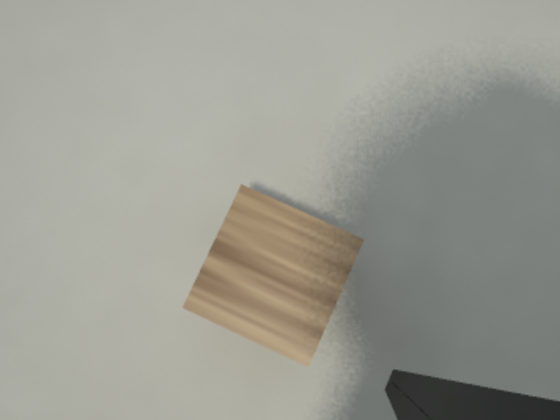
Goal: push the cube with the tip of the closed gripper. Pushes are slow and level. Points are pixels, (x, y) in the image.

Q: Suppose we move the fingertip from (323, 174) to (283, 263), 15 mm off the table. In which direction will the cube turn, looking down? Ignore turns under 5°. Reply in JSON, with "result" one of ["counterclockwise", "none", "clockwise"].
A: {"result": "none"}
